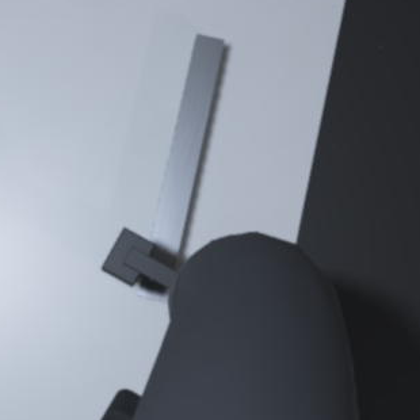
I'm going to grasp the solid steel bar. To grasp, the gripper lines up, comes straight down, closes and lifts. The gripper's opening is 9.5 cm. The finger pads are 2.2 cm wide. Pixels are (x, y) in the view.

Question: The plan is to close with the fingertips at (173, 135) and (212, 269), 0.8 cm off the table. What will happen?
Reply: A finger hits the solid steel bar on the way in.
